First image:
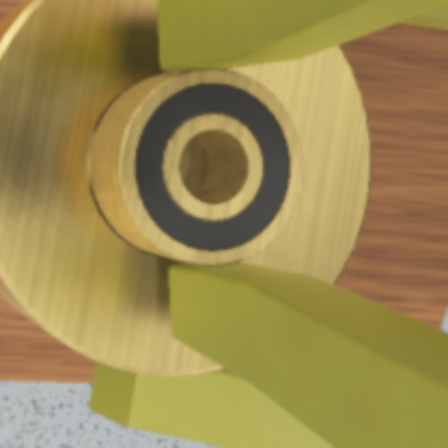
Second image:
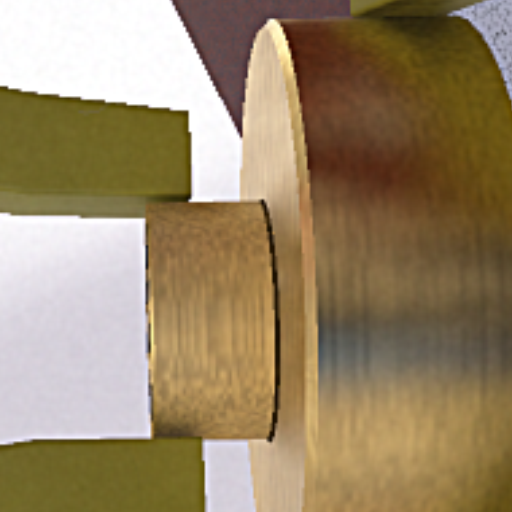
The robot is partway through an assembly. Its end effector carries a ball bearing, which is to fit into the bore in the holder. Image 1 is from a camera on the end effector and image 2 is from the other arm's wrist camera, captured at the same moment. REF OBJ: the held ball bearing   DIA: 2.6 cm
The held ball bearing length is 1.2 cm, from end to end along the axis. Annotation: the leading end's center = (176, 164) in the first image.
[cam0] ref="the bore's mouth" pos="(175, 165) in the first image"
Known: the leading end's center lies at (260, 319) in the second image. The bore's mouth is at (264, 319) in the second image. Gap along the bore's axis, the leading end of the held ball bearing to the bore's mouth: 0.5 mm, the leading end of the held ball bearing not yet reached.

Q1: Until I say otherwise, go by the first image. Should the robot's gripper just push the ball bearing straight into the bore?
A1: Yes. It's lined up and straight, so slide it straight in.
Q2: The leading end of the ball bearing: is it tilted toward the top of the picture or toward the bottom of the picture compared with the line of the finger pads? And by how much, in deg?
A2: 0.0 degrees
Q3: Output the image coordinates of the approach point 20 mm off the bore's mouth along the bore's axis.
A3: (239, 168)
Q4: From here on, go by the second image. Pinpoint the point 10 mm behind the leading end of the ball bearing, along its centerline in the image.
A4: (168, 321)
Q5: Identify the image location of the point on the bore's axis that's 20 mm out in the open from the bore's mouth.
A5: (81, 324)
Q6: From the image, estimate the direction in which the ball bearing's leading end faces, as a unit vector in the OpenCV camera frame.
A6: [1.00, -0.03, 0.01]
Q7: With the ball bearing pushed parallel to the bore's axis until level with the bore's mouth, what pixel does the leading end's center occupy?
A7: (264, 319)
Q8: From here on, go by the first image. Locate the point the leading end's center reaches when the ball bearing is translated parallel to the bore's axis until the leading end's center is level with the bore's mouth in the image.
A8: (175, 164)
